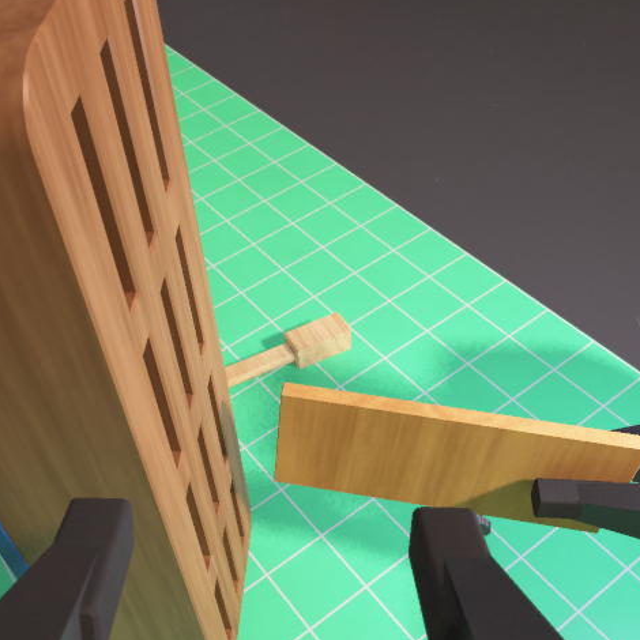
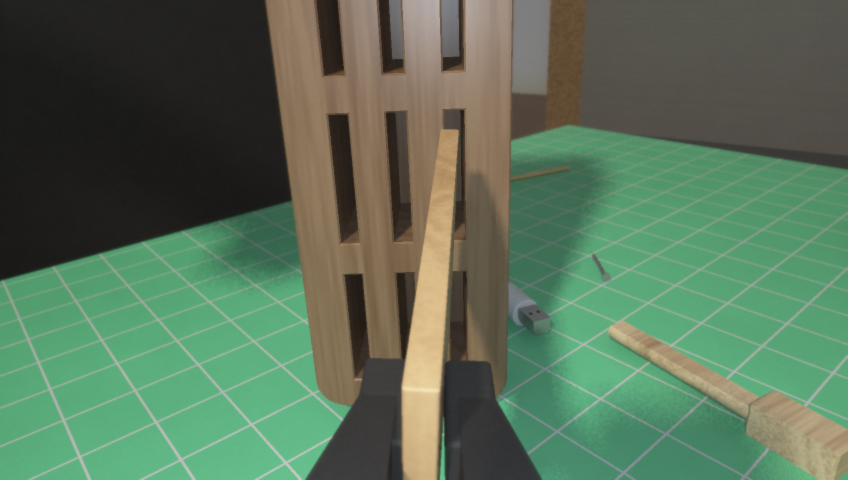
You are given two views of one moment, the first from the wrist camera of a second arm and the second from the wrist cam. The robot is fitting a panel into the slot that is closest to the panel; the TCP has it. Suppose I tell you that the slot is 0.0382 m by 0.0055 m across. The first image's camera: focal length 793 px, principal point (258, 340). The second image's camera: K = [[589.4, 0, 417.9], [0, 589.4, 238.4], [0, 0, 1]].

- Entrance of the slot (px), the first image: (219, 423)
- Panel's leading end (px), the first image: (278, 434)
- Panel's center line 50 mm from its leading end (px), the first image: (469, 464)
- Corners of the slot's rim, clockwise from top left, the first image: (211, 370), (228, 454), (226, 471), (208, 387)
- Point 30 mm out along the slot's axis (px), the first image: (331, 427)
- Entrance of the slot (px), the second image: (455, 178)
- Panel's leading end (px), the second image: (447, 198)
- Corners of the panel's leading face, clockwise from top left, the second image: (440, 128), (458, 129), (453, 260), (437, 259)
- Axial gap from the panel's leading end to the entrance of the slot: 16.2 mm
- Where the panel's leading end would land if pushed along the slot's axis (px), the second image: (446, 179)
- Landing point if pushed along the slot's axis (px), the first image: (218, 431)

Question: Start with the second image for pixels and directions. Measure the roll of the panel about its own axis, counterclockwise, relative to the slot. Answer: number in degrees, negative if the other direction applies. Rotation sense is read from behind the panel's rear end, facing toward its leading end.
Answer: -3.2

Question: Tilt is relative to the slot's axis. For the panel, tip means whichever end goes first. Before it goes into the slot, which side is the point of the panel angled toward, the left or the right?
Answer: It's angled toward the right.

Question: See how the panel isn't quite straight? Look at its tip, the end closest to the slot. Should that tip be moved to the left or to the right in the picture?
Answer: Left

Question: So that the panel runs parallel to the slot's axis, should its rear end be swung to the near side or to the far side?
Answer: Near side

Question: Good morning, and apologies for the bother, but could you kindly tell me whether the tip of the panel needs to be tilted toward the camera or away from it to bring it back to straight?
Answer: Away

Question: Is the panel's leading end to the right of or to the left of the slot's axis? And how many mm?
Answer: Left, 2.6 mm

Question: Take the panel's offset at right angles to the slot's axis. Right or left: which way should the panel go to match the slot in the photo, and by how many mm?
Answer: Right, 2.6 mm

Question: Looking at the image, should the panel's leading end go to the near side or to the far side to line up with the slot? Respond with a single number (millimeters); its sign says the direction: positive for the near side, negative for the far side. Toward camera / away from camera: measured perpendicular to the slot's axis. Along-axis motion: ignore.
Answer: 0.1
